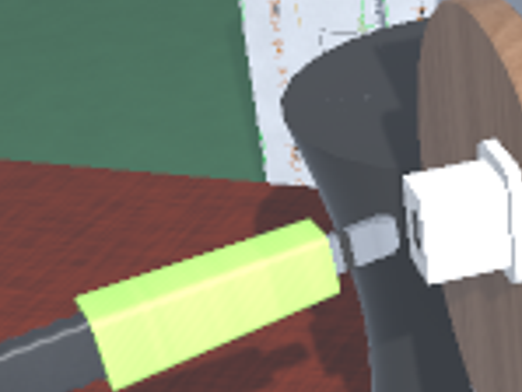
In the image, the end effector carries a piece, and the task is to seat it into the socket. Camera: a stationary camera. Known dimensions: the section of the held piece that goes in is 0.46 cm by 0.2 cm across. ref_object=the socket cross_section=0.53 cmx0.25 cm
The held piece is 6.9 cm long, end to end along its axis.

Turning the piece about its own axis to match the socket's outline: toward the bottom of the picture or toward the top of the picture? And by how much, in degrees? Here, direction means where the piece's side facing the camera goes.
Can't tell exactly from this view: probably between 33 degrees up and 7 degrees down. A closer look or another angle would help.

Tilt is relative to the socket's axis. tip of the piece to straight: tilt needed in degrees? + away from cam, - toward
-4°

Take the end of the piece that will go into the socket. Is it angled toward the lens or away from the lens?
Away from the lens
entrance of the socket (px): [415, 230]
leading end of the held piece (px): [394, 228]
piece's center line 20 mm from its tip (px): [230, 291]
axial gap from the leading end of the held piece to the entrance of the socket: 0.22 cm
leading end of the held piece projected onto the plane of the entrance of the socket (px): [413, 224]
